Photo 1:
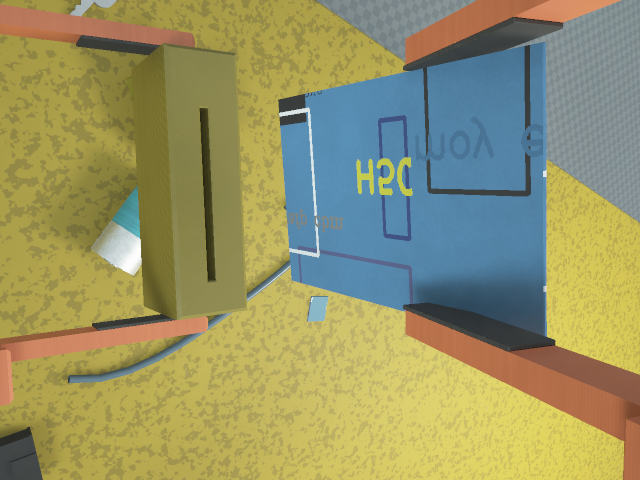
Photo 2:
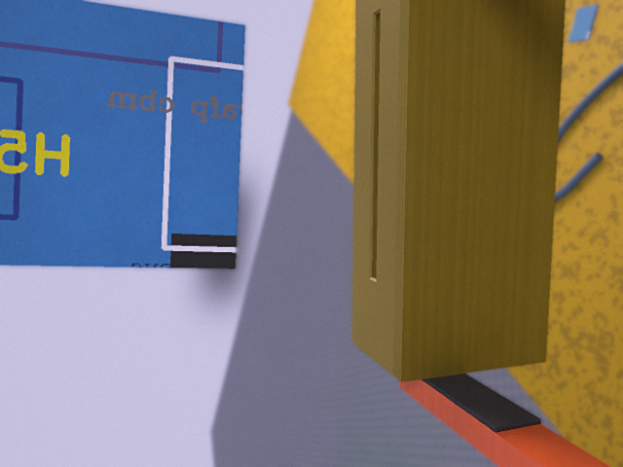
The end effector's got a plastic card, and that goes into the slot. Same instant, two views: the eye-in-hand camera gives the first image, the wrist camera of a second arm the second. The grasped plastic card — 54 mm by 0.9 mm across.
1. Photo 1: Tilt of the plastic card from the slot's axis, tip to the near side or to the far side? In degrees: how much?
1° to the near side

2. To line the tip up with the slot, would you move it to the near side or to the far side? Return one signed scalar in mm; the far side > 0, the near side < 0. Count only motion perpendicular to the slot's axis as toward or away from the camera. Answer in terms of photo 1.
-13.8

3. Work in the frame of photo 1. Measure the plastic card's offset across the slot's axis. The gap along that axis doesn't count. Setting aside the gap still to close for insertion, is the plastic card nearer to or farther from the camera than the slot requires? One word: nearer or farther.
farther

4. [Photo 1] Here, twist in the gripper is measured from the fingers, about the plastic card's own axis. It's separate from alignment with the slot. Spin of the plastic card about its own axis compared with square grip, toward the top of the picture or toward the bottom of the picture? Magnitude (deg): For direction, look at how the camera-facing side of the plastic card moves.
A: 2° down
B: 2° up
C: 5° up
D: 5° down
D

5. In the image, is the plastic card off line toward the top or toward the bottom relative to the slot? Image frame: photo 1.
Toward the bottom

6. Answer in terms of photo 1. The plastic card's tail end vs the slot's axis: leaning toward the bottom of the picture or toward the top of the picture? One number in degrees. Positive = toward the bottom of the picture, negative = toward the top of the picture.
+4

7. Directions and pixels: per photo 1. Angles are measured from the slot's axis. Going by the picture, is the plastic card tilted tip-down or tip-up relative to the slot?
tip-up

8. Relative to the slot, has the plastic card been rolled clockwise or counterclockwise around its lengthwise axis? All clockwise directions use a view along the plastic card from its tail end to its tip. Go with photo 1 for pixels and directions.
Counterclockwise

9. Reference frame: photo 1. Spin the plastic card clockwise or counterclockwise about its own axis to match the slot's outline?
Clockwise
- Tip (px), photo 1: [285, 192]
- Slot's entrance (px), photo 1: [208, 194]
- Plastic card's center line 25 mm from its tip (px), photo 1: [336, 194]
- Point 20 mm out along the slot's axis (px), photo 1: [234, 191]
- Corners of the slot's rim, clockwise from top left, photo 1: [200, 107], [208, 108], [216, 280], [208, 281]
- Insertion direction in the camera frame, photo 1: [-0.56, -0.02, 0.83]
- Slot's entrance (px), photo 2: [374, 149]
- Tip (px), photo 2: [240, 147]
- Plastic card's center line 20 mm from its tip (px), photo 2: [146, 140]
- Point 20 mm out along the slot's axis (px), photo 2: [283, 148]
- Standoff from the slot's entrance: 26.1 mm
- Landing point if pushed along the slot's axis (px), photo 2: [350, 149]
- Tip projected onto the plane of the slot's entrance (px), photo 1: [247, 195]

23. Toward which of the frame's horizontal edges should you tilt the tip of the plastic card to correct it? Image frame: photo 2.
Toward the top edge
